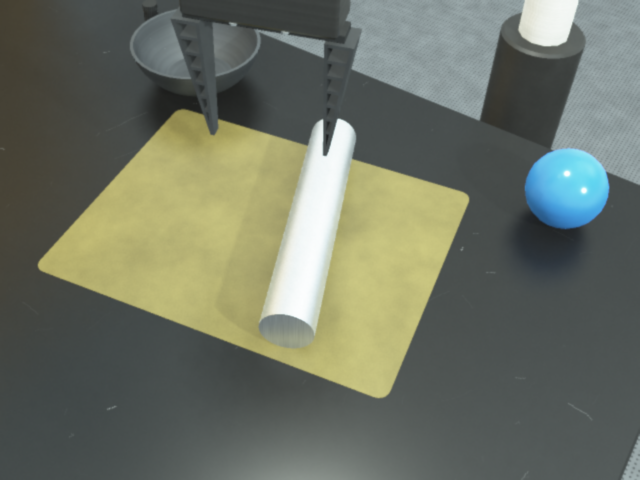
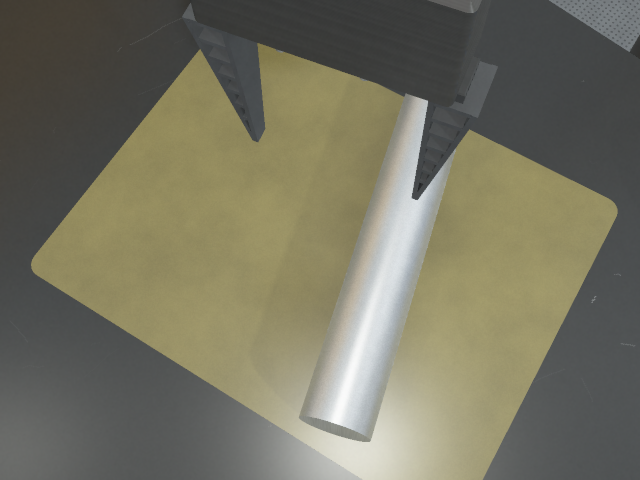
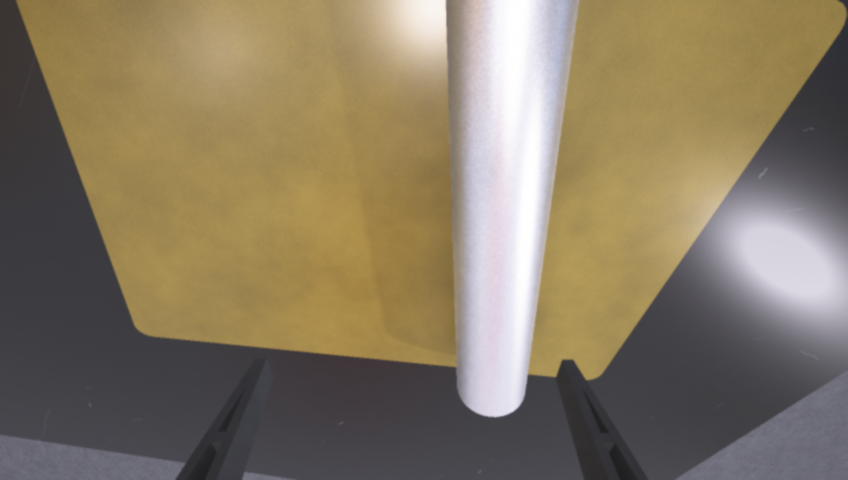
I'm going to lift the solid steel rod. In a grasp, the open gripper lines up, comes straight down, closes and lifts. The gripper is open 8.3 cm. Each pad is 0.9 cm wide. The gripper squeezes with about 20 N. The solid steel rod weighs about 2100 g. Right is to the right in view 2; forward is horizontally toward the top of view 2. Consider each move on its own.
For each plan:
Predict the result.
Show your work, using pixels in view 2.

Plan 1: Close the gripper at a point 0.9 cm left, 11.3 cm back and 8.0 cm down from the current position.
Open fingertips: (252, 388) and (393, 447)
Their height above the table: 1.1 cm
Way in: clear.
The fingers overlap it by 2.9 cm from their tips.
Width at the pads: 4.0 cm
Once gripped, the pads press on it head-on.
Weight: about 2100 g
Center of mass: (391, 247), 10.6 cm horizontally from the middle of where it's gripped
That's more twist than the pads can resist.
Answer: It swings in the fingers, since they grip too far from its center of mass.

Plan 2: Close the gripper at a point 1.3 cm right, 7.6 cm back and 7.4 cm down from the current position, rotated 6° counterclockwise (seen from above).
Open fingertips: (289, 325) and (433, 368)
Their height above the table: 1.7 cm
Way in: clear.
The fingers overlap it by 2.3 cm from their tips.
Width at the pads: 3.9 cm
Once gripped, the pads press on it head-on.
Weight: about 2100 g
Center of mass: (391, 247), 6.1 cm horizontally from the middle of where it's gripped
That's more twist than the pads can resist.
Answer: It swings in the fingers, since they grip too far from its center of mass.
